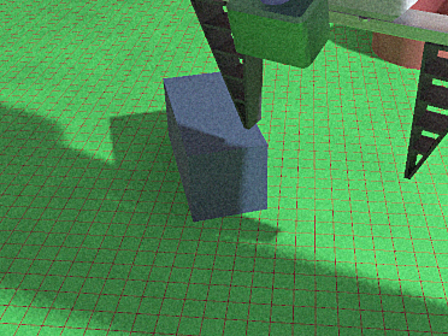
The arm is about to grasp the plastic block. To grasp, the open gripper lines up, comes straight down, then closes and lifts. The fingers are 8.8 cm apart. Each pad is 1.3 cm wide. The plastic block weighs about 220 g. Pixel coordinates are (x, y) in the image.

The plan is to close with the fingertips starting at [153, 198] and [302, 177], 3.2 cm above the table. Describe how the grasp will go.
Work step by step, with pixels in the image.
Way in: clear.
Between the pads: nothing. They close 0.5 cm to the side of it.
Answer: The fingers miss it, and close on air.
